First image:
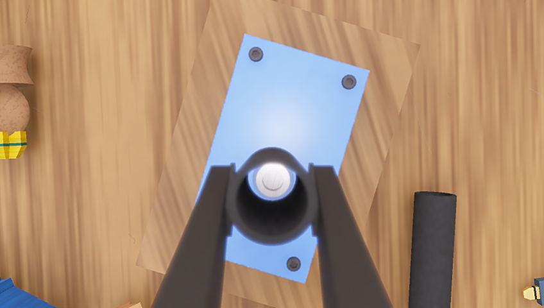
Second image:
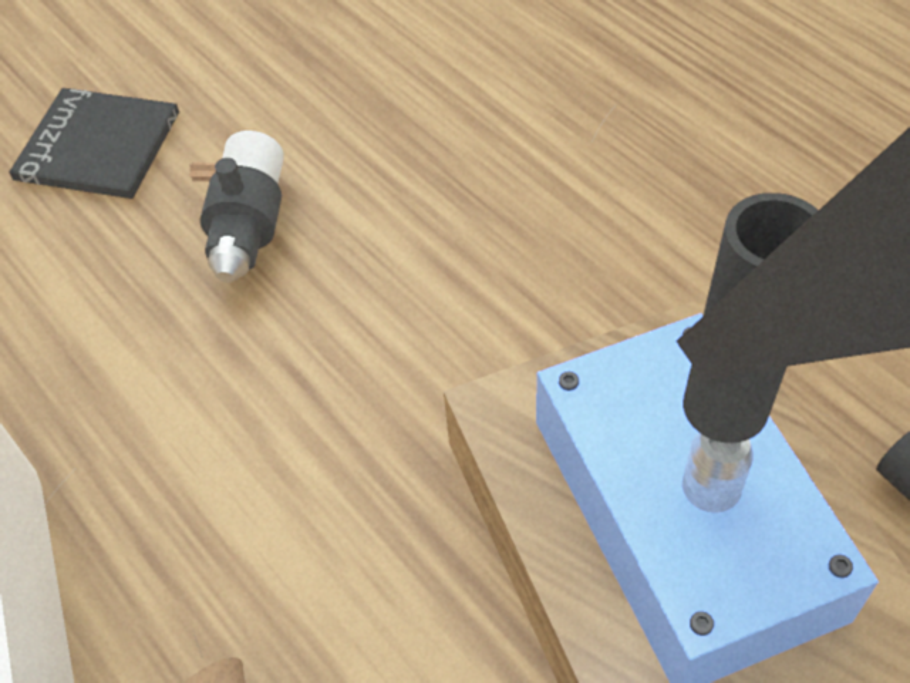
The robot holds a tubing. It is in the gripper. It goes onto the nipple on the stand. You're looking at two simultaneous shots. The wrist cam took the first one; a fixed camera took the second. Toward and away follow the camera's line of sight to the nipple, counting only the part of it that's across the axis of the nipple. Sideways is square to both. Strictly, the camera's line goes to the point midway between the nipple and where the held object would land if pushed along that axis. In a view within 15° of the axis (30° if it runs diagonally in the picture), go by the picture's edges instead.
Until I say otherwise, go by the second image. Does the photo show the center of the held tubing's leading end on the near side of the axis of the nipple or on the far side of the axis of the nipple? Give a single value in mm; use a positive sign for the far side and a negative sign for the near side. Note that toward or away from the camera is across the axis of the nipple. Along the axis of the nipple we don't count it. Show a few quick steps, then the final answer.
Leading end at (725, 407), nipple at (725, 441)
Gap along the axis ≈ 10.5 mm
Pushed straight on, it lands at (717, 435)
Its miss has a component of 4.1 px to the far side
Scale that way ≈ 4.27 px/mm
Offset = 4.1 / 4.27 = 1.0 mm
So: 1.0
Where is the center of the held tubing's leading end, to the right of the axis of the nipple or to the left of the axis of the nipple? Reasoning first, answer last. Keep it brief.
Leading end at (725, 407), nipple at (725, 441)
Gap along the axis ≈ 10.5 mm
Pushed straight on, it lands at (717, 435)
Its miss has a component of 8.9 px left
Scale that way ≈ 5.17 px/mm
Offset = 8.9 / 5.17 = 1.7 mm
So: Left
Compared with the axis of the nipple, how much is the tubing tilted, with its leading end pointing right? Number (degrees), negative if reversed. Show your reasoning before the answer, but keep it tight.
Leading end at (725, 407)
50 mm back along its center line: (777, 234)
If it were straight, that would be at (772, 238)
The difference has a component of 3.4 px right
At about 6.62 px/mm, that's 3.4 / 6.62 = 0.5 mm
Its tail end leans asin(0.5 / 50) = 1° that way, so its leading end points left
So: -1
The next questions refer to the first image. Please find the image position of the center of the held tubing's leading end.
(272, 176)
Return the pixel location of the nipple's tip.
(272, 180)
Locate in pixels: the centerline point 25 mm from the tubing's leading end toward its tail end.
(272, 185)
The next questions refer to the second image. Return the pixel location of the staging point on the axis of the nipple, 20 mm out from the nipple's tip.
(741, 387)
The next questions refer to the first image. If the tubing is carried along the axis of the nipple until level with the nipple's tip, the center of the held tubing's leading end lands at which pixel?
(272, 173)
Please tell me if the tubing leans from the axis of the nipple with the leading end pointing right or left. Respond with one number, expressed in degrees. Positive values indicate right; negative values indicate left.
-1
